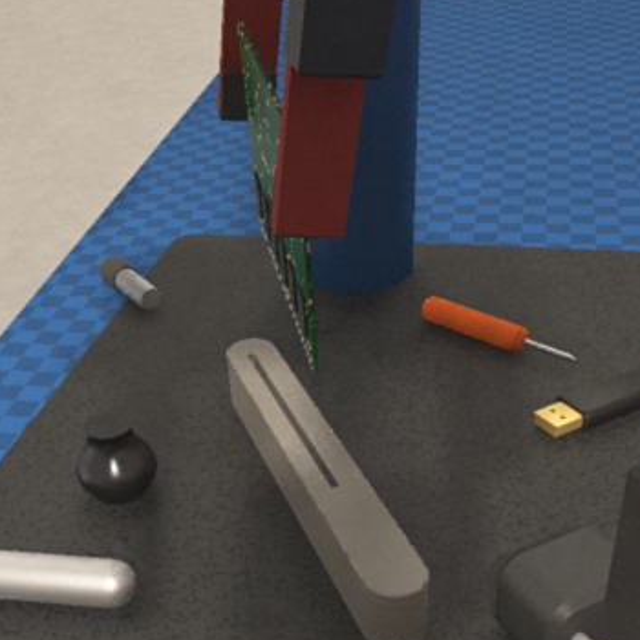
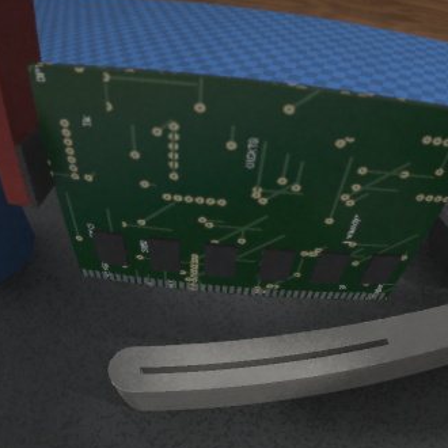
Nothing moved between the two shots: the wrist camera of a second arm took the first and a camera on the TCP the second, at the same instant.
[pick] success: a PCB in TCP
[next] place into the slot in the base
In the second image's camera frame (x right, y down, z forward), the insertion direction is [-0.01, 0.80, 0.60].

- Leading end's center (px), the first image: x=286, y=291
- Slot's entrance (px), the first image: x=288, y=414
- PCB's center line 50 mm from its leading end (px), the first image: x=272, y=140
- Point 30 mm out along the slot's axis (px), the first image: x=283, y=334
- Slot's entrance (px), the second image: x=267, y=361
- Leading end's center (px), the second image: x=236, y=292
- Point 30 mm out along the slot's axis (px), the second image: x=269, y=319
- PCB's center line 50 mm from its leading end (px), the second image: x=258, y=158
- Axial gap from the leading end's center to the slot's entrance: 39.8 mm
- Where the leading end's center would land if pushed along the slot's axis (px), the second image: x=240, y=353
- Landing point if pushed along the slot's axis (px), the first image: x=293, y=398

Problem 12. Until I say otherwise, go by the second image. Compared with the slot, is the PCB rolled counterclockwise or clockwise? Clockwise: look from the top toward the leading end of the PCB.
Clockwise

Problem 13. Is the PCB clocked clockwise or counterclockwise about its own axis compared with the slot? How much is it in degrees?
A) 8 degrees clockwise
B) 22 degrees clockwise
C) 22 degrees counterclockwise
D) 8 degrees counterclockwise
A

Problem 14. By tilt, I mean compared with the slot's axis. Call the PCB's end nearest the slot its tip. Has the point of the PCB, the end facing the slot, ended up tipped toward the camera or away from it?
Away from it

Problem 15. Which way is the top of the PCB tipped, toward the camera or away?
toward

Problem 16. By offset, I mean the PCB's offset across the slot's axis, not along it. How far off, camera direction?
3.5 mm too far from the camera.

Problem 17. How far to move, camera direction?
3.5 mm toward the camera.
